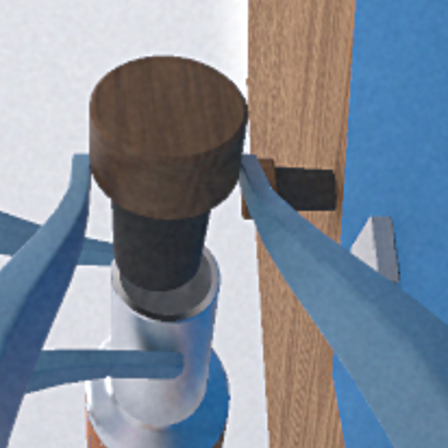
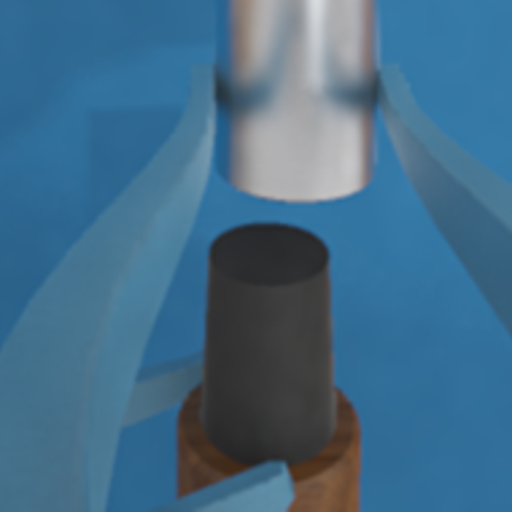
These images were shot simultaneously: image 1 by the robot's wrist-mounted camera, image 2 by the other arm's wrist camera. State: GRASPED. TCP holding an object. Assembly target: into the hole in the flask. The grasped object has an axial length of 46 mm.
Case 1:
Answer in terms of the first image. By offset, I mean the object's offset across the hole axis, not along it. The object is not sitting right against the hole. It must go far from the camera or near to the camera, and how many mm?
Far from the camera, by 5 mm.

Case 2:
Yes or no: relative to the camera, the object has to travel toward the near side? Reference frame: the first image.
No

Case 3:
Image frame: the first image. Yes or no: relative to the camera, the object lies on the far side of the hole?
No

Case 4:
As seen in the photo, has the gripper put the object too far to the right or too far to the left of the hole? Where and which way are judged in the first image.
It has put it too far to the left.

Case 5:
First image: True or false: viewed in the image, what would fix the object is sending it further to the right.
True

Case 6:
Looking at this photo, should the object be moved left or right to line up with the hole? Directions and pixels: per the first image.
It should be moved right.
